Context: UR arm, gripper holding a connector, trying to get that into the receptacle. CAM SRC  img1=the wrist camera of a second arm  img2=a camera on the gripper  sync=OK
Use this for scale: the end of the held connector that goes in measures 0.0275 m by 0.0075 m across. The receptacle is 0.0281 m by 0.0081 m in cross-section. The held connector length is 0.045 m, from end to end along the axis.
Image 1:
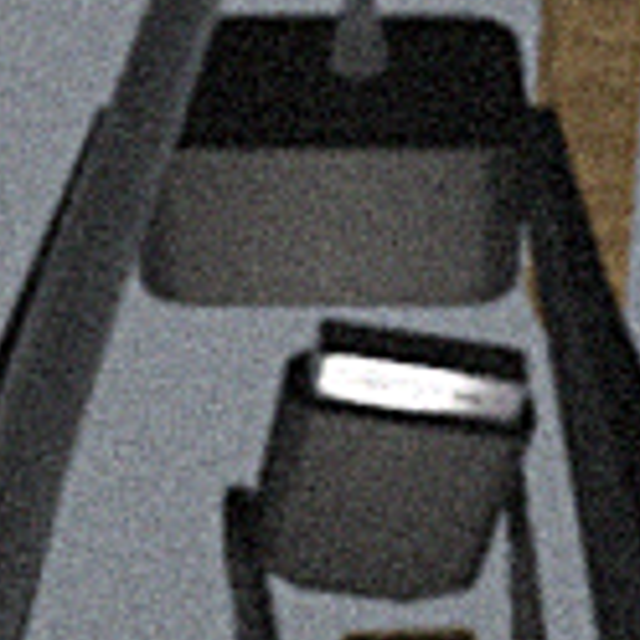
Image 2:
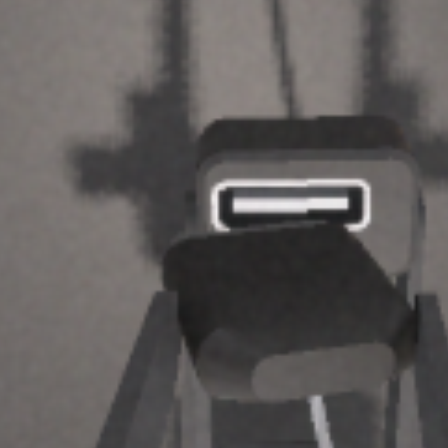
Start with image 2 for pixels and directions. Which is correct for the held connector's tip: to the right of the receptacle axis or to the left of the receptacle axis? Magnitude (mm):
8.0 mm left

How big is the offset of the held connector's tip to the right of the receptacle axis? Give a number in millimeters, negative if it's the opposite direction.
-8.0

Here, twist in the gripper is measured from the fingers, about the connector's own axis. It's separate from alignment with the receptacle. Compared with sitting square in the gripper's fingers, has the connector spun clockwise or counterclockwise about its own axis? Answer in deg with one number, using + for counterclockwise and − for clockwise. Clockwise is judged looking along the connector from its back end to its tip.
0

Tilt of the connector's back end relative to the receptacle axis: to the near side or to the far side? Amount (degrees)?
2 deg to the far side

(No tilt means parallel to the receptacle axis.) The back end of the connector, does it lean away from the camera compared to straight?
Yes

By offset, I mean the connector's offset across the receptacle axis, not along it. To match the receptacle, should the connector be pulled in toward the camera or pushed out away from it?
Pushed out

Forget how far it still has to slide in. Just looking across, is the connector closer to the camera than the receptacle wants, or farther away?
closer

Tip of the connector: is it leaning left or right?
Left.

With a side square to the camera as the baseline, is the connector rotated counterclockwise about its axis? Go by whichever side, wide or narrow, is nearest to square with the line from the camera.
no

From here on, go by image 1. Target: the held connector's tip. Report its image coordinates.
[424, 350]

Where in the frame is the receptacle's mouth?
[359, 224]

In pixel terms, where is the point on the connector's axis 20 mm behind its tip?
[391, 457]

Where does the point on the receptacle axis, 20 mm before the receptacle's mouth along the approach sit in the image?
[360, 347]

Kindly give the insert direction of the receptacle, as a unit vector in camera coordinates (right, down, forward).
[0.00, -0.80, -0.60]

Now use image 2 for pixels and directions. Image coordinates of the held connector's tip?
[251, 246]

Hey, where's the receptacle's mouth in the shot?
[291, 206]

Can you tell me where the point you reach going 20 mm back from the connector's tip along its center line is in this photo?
[279, 295]

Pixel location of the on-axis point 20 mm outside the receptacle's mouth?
[297, 247]

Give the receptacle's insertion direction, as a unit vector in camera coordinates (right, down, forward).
[-0.08, -0.47, 0.88]

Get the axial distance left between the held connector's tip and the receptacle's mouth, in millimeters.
21.6

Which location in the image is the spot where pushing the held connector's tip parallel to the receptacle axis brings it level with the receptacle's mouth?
[248, 201]

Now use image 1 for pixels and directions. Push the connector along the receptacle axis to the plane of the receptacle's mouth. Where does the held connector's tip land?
[428, 218]
